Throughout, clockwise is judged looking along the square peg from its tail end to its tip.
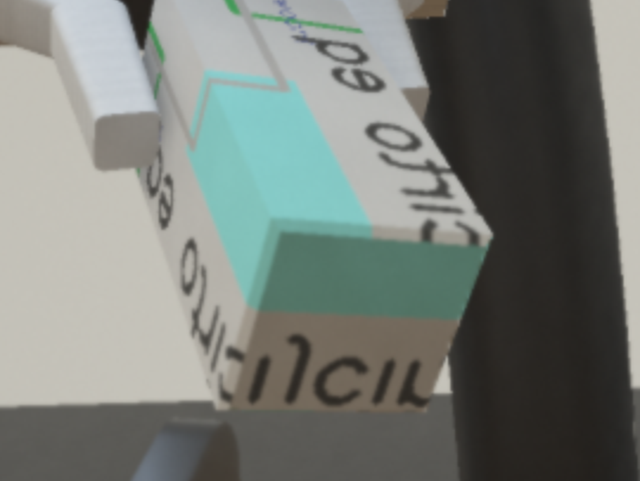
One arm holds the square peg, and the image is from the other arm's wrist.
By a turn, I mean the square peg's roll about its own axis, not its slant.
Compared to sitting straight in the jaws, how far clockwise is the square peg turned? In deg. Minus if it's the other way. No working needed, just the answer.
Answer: -12.1
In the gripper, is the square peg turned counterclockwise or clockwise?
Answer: Counterclockwise
